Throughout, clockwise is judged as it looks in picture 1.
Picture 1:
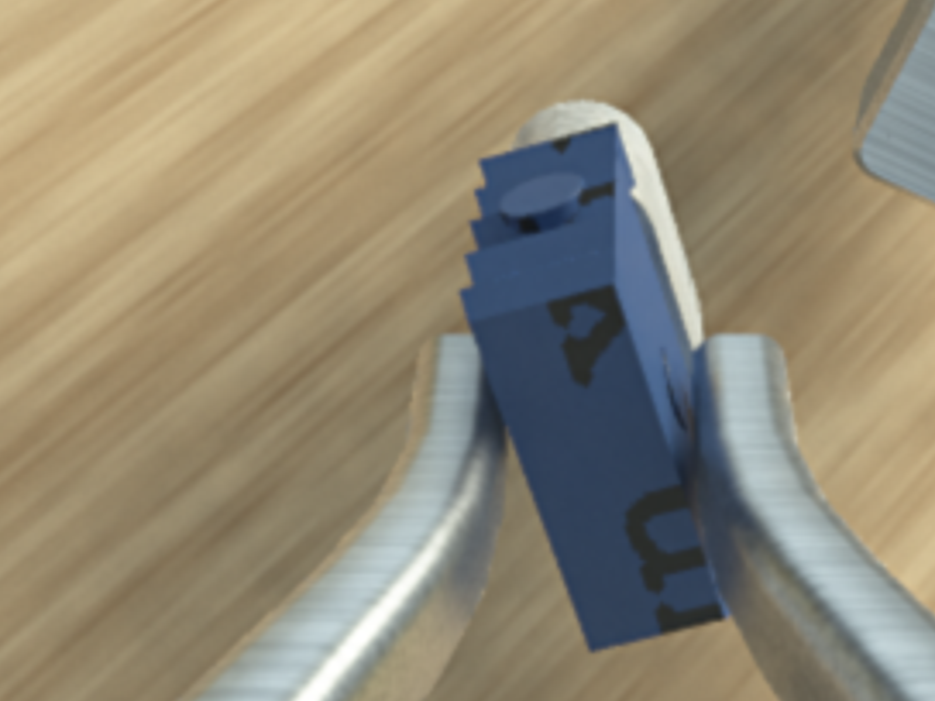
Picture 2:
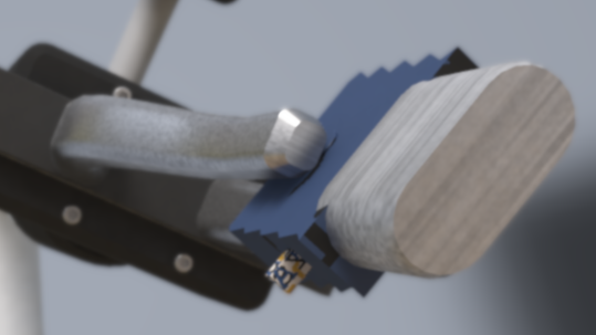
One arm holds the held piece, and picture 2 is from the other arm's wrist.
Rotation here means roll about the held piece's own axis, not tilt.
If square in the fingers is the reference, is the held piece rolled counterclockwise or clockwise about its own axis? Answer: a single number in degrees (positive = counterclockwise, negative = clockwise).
17
